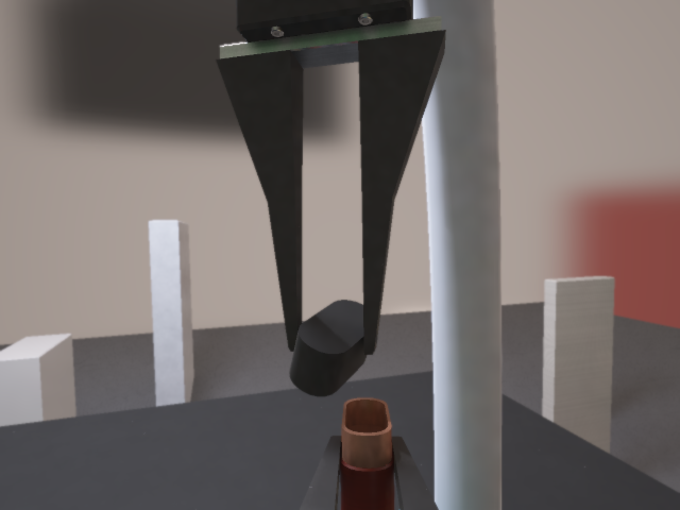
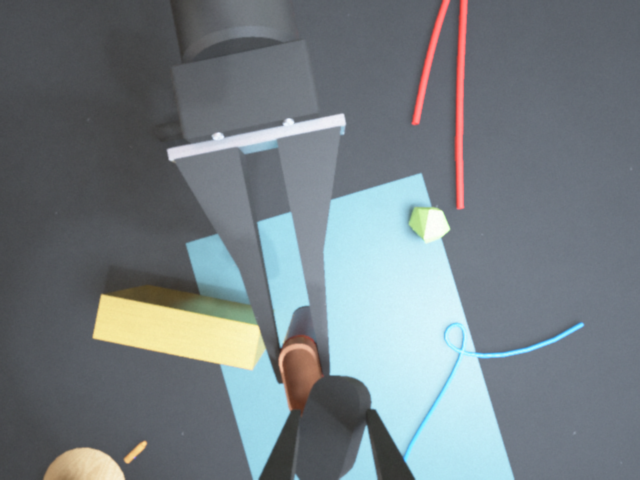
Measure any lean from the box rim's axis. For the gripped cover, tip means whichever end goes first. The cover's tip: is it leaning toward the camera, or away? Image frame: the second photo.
away
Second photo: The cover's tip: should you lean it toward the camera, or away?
toward
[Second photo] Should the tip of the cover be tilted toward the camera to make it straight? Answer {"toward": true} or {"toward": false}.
{"toward": true}
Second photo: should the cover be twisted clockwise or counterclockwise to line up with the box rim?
counterclockwise
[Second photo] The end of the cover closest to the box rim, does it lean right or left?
It leans right.
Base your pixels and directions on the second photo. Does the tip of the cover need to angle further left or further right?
Further left
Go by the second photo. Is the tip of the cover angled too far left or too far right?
Too far right
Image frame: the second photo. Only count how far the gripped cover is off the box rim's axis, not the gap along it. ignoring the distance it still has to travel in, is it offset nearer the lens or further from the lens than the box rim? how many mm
further from the lens, 11.7 mm
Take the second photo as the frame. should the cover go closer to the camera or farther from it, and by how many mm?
closer to the camera, 11.7 mm
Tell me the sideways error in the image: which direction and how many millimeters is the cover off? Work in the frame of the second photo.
Right, 17.9 mm
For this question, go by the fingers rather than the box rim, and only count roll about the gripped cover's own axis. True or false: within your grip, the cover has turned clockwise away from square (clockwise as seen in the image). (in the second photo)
True
